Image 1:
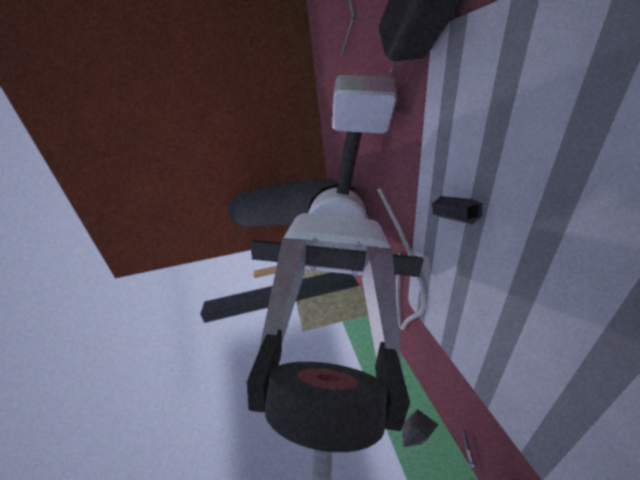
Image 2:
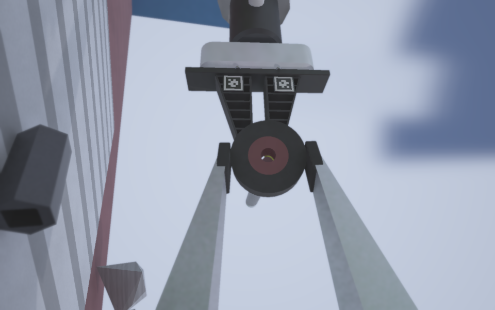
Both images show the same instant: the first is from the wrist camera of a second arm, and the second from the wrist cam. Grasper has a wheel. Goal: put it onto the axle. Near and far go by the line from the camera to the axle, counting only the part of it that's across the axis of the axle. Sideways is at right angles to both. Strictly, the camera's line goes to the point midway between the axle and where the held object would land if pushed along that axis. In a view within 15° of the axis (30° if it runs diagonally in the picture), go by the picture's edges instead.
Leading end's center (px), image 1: (323, 416)
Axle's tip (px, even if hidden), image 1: (322, 423)
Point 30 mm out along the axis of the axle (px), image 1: (325, 334)
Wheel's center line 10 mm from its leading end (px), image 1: (326, 386)
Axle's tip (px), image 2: (267, 162)
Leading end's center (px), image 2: (267, 162)
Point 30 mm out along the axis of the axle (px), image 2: (274, 145)
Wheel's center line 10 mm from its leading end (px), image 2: (268, 156)
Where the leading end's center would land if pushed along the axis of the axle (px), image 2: (266, 163)
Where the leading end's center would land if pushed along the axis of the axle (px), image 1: (323, 423)
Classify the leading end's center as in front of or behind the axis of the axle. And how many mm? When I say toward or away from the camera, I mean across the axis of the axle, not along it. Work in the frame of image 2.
In front, 0.5 mm
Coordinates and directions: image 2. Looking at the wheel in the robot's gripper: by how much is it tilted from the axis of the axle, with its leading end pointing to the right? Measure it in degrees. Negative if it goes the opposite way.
4
